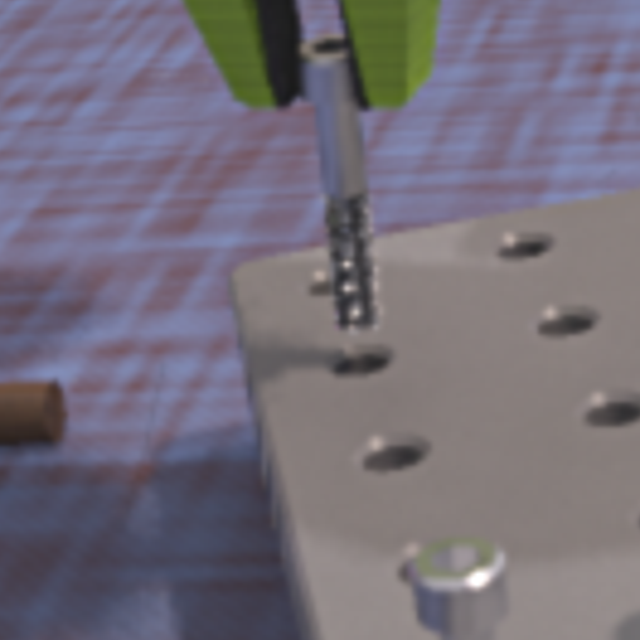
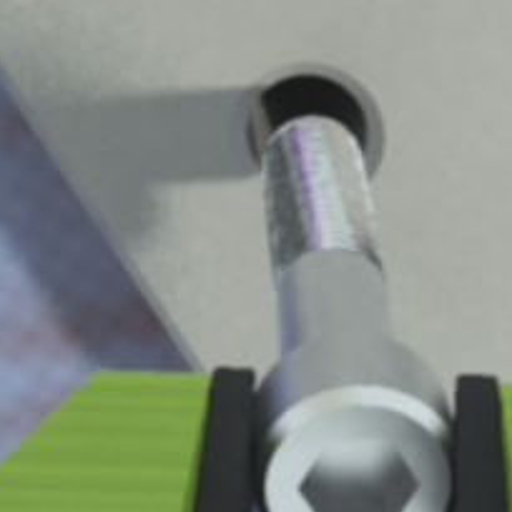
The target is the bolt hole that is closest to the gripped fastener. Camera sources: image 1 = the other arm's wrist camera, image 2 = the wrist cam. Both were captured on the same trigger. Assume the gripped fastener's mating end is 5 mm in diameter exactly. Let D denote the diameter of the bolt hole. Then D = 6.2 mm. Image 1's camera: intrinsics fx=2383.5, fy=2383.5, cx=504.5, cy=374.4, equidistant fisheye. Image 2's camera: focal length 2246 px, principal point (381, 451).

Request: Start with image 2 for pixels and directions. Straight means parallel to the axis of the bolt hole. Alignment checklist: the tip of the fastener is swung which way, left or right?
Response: left

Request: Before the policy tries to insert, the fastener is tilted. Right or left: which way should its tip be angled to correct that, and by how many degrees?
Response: Right, 5 degrees

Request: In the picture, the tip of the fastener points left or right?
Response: left

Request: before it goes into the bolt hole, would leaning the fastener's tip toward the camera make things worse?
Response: yes

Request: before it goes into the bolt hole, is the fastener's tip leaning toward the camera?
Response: yes
